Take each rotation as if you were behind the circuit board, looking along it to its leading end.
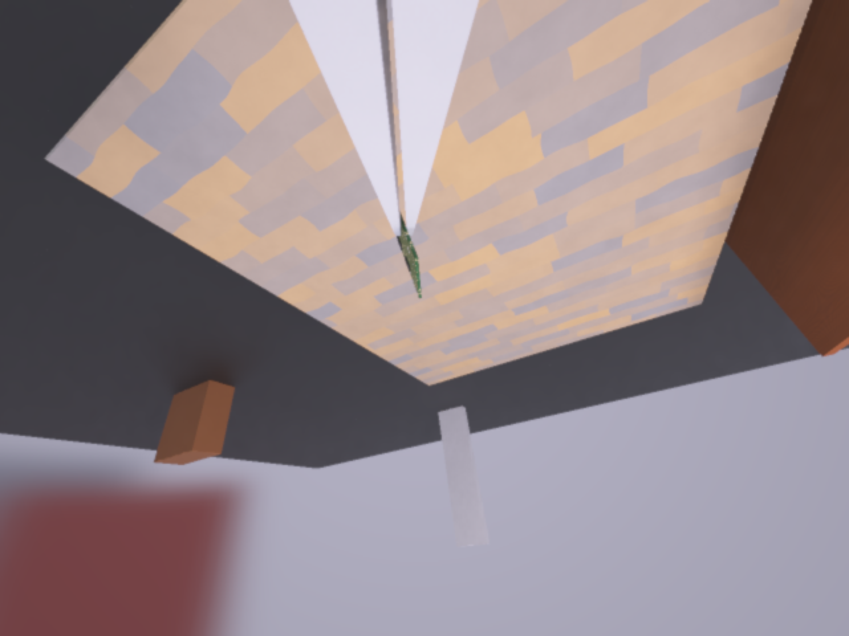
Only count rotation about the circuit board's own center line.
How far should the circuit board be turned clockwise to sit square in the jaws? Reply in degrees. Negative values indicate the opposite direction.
19

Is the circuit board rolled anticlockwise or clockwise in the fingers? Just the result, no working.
Anticlockwise
